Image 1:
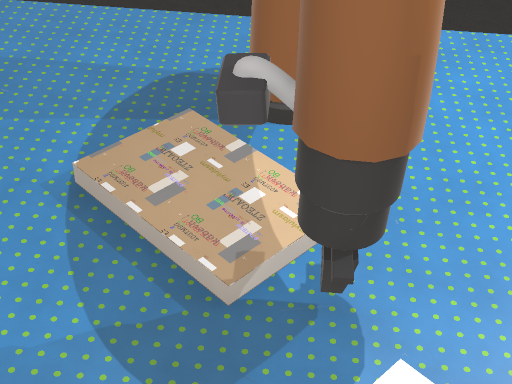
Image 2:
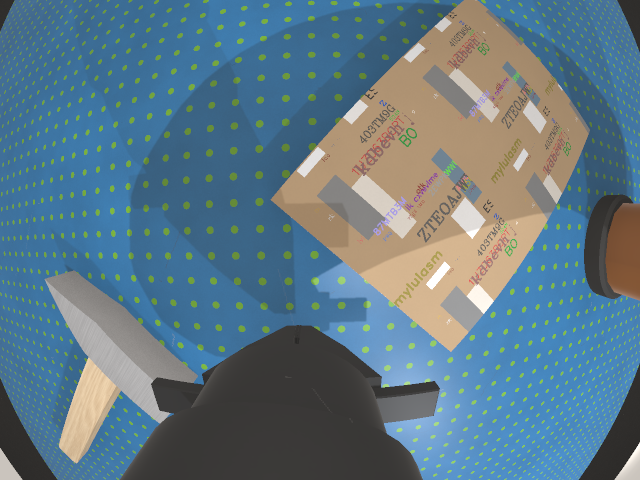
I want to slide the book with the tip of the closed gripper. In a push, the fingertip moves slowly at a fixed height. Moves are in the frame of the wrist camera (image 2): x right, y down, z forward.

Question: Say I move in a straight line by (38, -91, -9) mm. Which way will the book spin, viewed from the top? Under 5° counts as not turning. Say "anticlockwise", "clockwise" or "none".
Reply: clockwise
